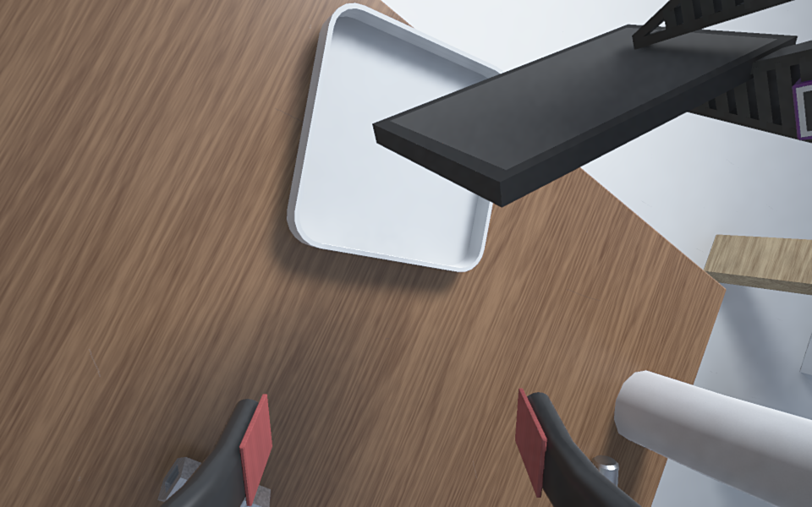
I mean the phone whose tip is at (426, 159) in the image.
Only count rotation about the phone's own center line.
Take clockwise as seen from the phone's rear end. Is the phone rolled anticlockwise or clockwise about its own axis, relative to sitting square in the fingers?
anticlockwise

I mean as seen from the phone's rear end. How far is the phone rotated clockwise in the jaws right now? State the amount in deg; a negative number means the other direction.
-20

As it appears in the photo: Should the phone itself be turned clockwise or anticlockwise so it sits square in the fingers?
anticlockwise
